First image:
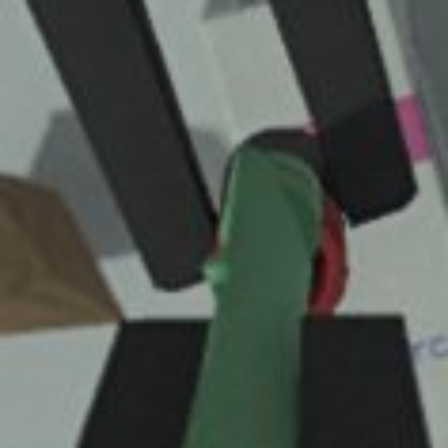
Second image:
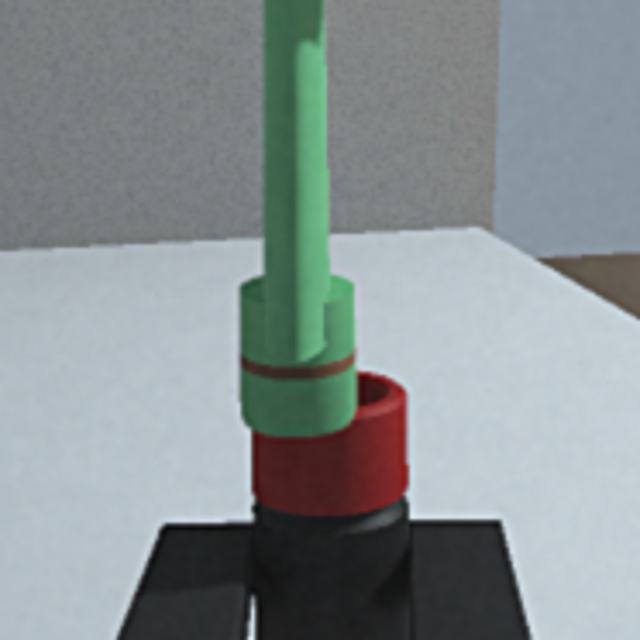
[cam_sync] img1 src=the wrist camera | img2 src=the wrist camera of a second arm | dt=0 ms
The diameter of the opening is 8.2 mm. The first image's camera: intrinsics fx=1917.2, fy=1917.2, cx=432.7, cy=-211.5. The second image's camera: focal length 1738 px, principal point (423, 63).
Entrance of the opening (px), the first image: (281, 274)
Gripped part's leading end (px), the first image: (274, 196)
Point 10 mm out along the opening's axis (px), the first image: (280, 322)
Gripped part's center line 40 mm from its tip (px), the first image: (254, 390)
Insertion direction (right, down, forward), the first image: [-0.08, -0.14, 0.99]
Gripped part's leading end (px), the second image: (297, 416)
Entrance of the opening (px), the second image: (328, 391)
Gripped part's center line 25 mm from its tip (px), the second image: (295, 61)
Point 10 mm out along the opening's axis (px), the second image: (326, 257)
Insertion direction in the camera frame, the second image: [0.01, 0.99, 0.12]
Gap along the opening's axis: 0.3 mm
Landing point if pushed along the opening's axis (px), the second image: (297, 421)
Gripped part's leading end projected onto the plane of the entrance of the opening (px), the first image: (274, 195)
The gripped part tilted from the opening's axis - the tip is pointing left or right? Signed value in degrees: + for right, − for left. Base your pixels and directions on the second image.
-1
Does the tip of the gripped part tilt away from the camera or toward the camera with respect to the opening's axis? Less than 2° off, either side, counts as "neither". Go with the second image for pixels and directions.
Away
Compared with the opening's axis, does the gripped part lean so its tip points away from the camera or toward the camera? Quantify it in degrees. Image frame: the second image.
Away, 3°
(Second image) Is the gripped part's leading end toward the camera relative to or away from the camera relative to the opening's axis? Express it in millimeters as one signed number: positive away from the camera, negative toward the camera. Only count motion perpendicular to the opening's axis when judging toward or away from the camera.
-6.7
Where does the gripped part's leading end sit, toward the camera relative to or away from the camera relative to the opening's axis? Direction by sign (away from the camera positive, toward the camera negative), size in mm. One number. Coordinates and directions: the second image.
-6.7
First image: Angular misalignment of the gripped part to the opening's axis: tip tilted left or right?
Right
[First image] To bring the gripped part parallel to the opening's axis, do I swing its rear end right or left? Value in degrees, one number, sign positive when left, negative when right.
-2
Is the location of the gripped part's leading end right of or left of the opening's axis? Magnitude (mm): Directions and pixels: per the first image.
Left, 0.7 mm
